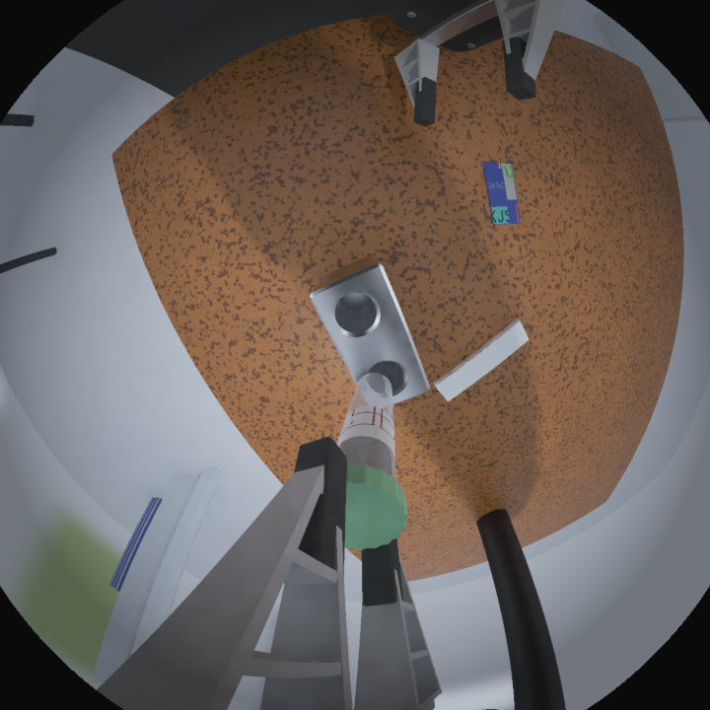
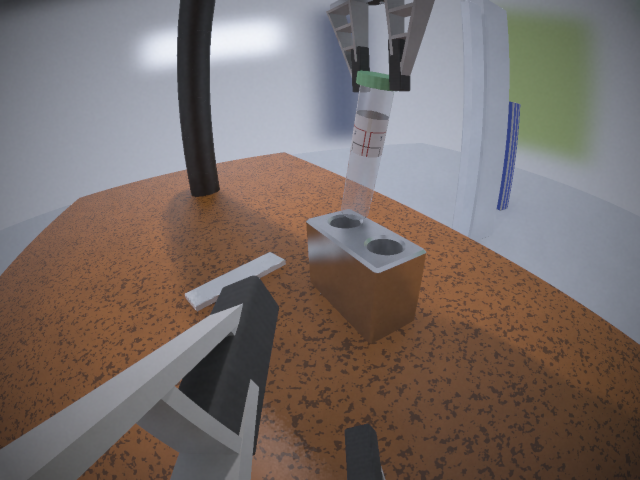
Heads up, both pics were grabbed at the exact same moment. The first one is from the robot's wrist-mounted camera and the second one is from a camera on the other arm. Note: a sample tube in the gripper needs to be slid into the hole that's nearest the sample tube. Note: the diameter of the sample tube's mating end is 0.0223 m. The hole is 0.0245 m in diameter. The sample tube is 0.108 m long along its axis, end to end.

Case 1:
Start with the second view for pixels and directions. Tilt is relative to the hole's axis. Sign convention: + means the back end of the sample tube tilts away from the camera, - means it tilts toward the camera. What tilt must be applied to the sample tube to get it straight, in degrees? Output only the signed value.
+13
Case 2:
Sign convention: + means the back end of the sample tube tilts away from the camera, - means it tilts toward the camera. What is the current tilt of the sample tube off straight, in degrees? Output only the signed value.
-13
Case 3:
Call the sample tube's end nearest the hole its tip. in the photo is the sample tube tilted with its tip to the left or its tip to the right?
left
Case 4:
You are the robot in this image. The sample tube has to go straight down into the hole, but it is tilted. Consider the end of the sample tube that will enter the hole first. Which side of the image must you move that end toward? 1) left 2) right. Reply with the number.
2
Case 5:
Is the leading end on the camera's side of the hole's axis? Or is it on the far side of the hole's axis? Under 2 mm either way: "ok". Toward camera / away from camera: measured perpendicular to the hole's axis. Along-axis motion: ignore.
Far side
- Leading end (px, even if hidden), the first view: (374, 389)
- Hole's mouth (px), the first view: (386, 379)
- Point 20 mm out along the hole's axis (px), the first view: (390, 397)
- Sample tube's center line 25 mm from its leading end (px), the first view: (372, 404)
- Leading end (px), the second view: (354, 212)
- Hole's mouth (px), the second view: (345, 220)
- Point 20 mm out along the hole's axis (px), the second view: (345, 196)
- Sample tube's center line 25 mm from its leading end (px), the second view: (359, 185)
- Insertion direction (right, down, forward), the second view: [0.05, 0.89, 0.46]
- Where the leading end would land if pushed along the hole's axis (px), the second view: (354, 218)
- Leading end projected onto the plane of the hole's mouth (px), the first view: (373, 384)
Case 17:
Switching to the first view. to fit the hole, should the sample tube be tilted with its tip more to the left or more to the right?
left
